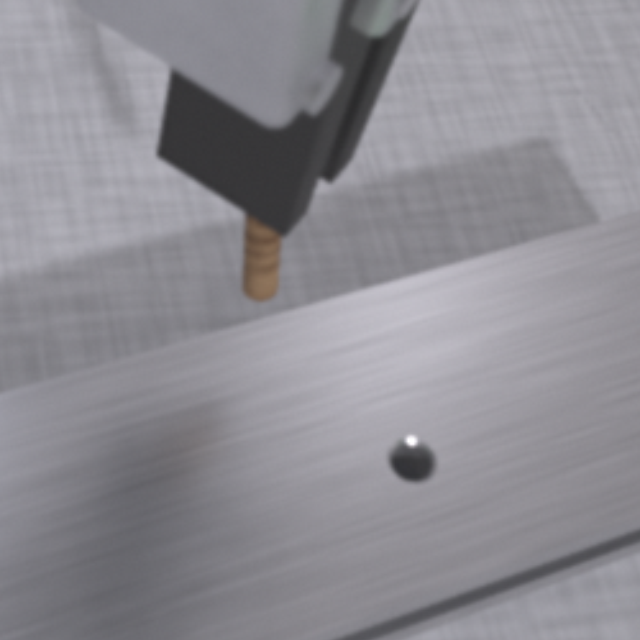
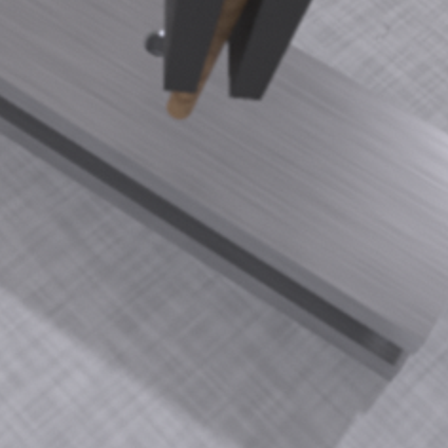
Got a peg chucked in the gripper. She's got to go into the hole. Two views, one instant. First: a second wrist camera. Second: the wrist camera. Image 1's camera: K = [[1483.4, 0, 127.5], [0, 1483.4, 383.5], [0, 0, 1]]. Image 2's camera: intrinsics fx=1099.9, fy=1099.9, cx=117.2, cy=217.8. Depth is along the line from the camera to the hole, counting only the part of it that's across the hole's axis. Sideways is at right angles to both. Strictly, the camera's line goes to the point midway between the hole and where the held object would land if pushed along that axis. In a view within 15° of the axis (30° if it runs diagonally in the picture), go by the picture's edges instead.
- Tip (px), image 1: (260, 287)
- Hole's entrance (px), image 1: (412, 460)
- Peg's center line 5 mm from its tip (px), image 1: (261, 261)
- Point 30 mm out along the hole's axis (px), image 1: (487, 338)
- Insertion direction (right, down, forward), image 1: [-0.13, 0.51, 0.85]
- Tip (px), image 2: (179, 107)
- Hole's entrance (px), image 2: (159, 44)
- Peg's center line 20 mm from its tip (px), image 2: (205, 51)
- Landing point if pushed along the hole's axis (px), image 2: (164, 158)
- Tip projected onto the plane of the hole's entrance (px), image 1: (236, 353)
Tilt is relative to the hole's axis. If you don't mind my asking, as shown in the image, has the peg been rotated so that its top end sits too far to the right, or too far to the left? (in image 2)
Its top end sits 4° too far to the right.
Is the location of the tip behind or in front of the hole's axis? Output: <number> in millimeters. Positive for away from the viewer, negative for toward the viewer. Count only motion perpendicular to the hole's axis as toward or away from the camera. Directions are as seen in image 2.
-26.6
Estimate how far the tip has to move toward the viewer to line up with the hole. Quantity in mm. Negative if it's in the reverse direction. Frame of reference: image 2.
-26.6
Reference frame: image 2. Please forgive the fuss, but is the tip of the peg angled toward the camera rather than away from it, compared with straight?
No
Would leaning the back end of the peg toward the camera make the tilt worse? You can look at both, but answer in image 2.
Yes
